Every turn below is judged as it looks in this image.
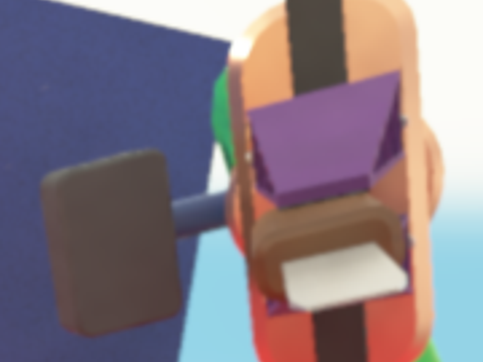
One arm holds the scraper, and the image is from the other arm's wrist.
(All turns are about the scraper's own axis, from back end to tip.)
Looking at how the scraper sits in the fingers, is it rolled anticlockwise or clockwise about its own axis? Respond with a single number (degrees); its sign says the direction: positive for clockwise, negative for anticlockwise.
-2
